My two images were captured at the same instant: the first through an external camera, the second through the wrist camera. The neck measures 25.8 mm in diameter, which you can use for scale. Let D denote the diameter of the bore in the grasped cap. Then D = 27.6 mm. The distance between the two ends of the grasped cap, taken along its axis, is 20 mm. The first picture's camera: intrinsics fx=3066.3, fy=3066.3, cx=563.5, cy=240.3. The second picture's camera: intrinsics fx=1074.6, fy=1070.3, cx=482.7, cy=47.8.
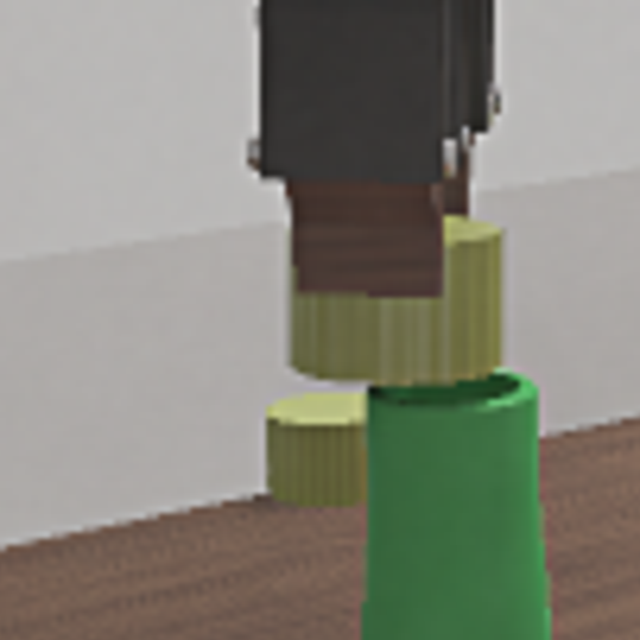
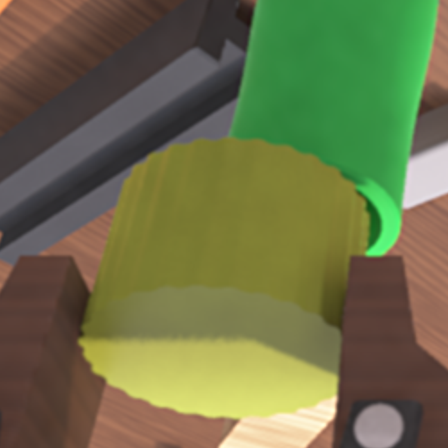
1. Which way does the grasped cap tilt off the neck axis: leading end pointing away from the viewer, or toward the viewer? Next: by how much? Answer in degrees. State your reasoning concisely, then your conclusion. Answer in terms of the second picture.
Leading end at [246, 214]
20 mm back along its center line: [220, 357]
If it were straight, that would be at [211, 355]
The difference has a component of 0.6 px away from the viewer
At about 4.21 px/mm, that's 0.6 / 4.21 = 0.1 mm
Its back end leans asin(0.1 / 20) = 0° that way
Answer: 0°
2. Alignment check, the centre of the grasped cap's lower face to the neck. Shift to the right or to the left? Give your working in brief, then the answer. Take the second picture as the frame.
Leading end at [246, 214], neck at [305, 219]
Gap along the axis ≈ 4.9 mm
Pushed straight on, it lands at [254, 184]
Its miss has a component of 57.7 px to the left
Scale that way ≈ 7.57 px/mm
Offset = 57.7 / 7.57 = 7.6 mm
Answer: Right
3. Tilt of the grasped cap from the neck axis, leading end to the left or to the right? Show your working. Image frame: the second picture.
Leading end at [246, 214]
20 mm back along its center line: [220, 357]
If it were straight, that would be at [211, 355]
The difference has a component of 9.2 px to the right
At about 8.84 px/mm, that's 9.2 / 8.84 = 1.0 mm
Its back end leans asin(1.0 / 20) = 3° that way, so its leading end points to the left
Answer: Left
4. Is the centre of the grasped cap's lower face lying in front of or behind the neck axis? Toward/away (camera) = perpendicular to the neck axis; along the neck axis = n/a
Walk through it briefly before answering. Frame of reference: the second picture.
The second picture: leading end at [246, 214], neck at [305, 219]
The first picture: leading end at [396, 364], neck at [451, 386]
Let g be the gap along the axis, d the offset away from the second picture's camera, and s the offset to the right in the second picture
s ≈ -7.6 mm
In the second picture it looks 0.6 mm out along the axis: 0.82 g + 0.57 d + 0.02 s = 0.6
In the first picture it looks -8.0 mm across the axis (right is positive): 0.93 d + 0.36 s = -8.0
Solving: g = 4.9 mm, d = -5.7 mm
Answer: In front
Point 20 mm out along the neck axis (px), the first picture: [448, 254]
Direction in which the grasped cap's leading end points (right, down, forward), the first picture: [-0.01, 0.99, 0.15]
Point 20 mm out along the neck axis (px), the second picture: [278, 352]
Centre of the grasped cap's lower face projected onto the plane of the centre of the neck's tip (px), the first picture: [396, 396]
